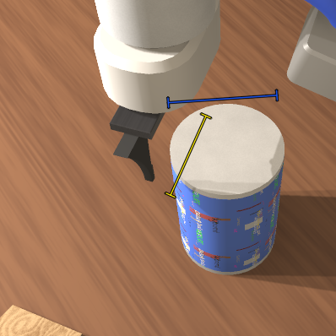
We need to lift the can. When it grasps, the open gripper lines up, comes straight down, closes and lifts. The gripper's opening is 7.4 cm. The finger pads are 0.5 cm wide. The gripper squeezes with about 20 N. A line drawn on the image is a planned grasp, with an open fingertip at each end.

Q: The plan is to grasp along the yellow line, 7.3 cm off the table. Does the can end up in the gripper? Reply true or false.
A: false
